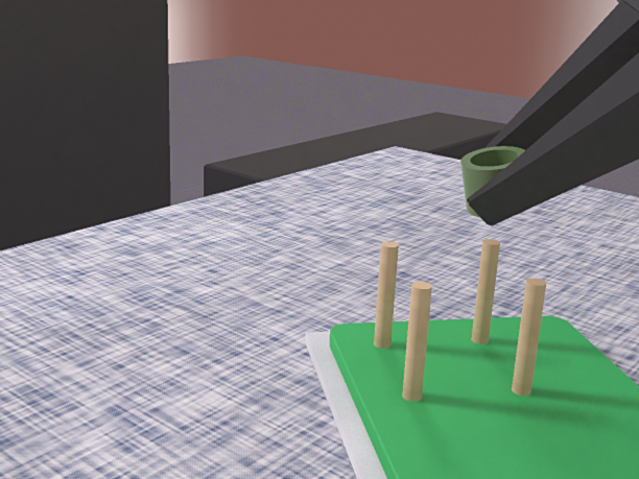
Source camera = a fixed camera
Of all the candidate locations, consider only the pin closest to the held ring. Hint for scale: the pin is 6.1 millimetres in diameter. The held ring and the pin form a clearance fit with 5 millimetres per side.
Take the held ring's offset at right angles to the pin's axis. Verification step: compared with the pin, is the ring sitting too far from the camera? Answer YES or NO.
YES

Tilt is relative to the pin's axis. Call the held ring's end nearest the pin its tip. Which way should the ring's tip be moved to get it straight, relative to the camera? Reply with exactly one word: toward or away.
toward

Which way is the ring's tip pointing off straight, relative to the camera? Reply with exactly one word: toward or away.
away

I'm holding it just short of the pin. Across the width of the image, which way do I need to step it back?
To the left.

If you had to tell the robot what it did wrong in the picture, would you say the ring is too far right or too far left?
I'd say it's too far right.

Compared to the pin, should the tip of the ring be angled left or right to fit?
Left.

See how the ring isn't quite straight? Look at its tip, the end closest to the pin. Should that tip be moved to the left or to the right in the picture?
Left
